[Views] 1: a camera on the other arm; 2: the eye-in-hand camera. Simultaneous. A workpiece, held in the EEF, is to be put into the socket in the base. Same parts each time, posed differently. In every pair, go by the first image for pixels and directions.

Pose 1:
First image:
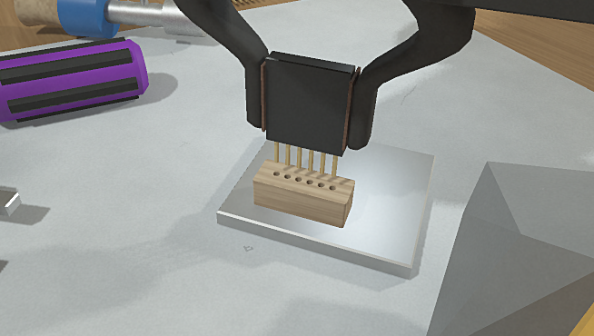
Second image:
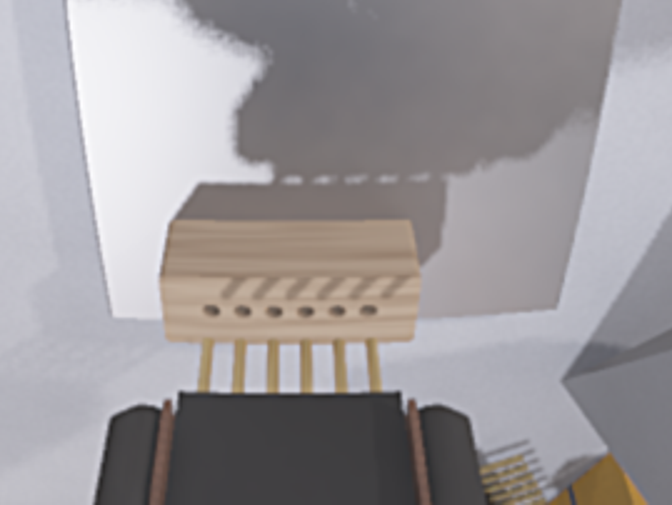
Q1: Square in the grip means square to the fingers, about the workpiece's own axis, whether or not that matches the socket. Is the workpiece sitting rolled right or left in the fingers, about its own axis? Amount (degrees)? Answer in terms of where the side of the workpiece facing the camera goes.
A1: 0°
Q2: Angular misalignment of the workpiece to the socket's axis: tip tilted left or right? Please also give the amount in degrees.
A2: 0°
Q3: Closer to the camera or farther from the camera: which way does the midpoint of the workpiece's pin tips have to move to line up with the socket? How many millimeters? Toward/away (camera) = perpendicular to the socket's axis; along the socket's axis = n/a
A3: 0.0 mm
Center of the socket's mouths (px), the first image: [304, 180]
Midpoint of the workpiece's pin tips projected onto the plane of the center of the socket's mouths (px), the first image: [304, 180]

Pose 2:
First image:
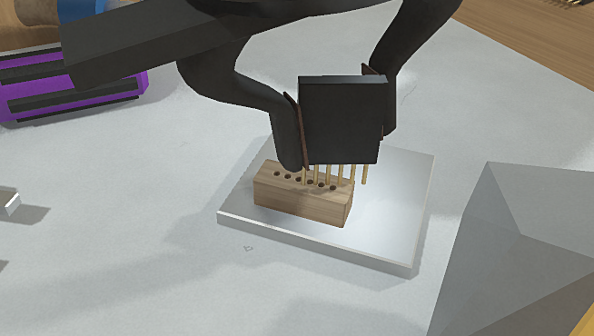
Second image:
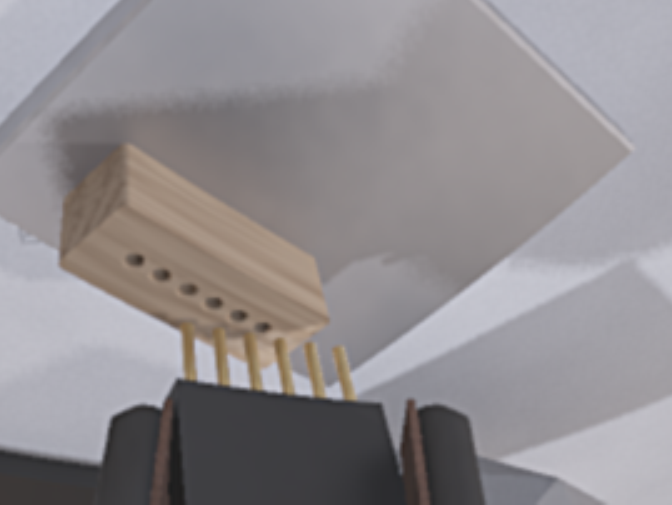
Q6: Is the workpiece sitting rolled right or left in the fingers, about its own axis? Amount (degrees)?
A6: 23° left
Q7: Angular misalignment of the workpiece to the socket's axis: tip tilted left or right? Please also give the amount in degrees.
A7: 0°
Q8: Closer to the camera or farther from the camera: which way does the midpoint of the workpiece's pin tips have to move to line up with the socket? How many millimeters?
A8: 2.1 mm farther
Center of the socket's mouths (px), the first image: [304, 180]
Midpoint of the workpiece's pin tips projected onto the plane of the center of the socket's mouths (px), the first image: [333, 187]

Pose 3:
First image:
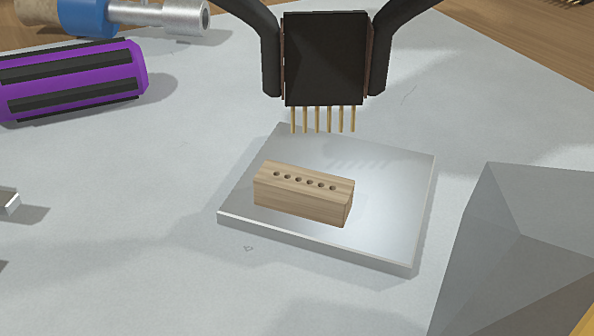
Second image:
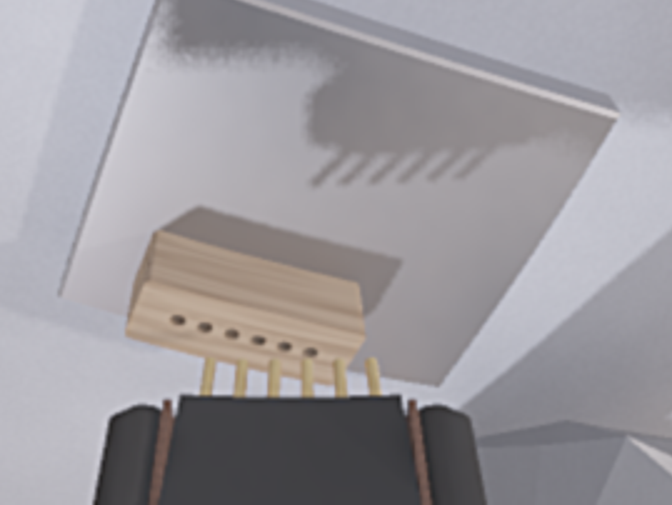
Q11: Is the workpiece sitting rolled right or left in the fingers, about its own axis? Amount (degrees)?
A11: 0°
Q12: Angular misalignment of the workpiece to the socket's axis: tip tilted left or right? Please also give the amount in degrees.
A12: 3° right
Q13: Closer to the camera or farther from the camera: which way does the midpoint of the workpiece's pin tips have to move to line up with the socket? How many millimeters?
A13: 8.8 mm closer
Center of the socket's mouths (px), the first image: [304, 180]
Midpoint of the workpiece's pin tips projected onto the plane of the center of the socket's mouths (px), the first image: [320, 162]

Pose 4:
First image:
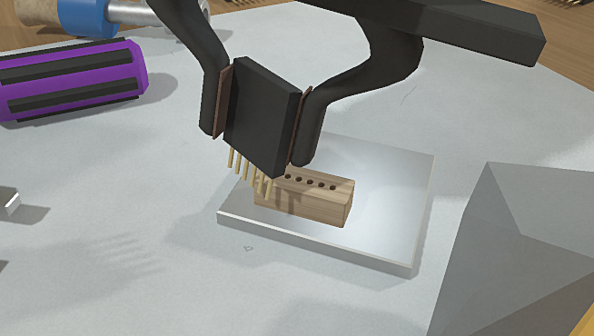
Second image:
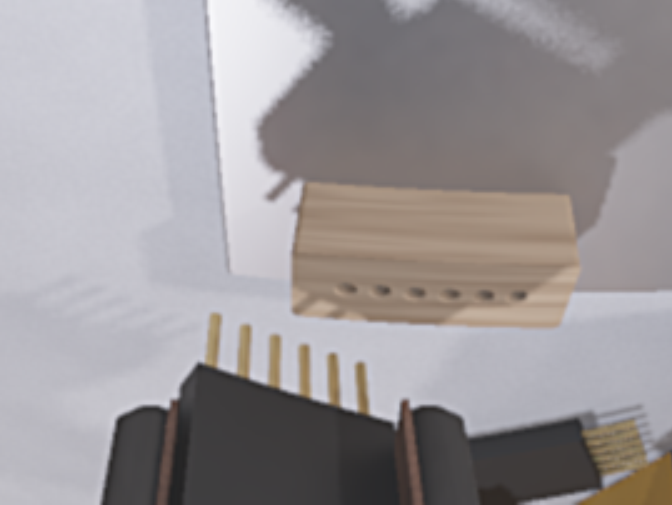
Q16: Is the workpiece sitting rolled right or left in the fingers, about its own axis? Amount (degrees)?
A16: 28° left
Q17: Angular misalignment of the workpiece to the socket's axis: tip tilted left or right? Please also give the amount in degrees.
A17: 10° left
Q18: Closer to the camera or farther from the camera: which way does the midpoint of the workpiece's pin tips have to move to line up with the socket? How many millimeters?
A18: 2.8 mm farther
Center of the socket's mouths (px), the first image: [304, 180]
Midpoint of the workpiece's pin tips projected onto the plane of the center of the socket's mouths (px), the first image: [247, 186]

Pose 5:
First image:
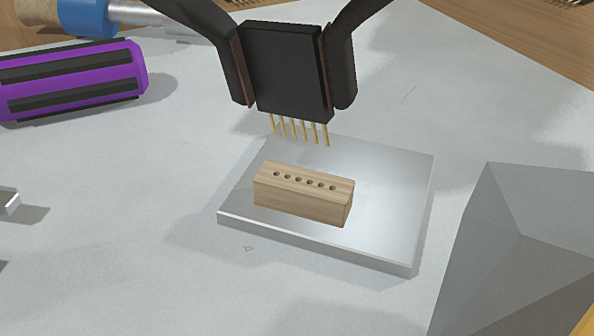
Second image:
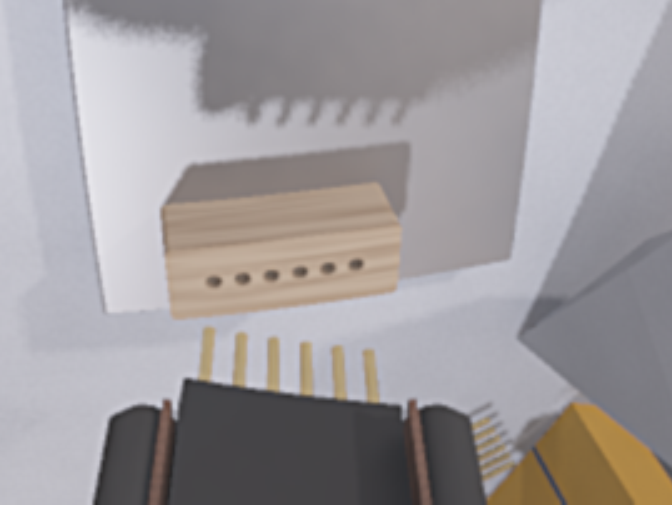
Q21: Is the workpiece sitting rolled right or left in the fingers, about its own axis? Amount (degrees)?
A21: 12° left
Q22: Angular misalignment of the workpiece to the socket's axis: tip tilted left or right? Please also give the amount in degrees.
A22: 12° right
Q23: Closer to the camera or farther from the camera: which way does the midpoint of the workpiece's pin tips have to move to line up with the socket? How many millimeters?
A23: 2.0 mm closer
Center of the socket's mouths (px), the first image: [304, 180]
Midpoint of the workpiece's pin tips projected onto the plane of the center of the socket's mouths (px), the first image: [299, 175]
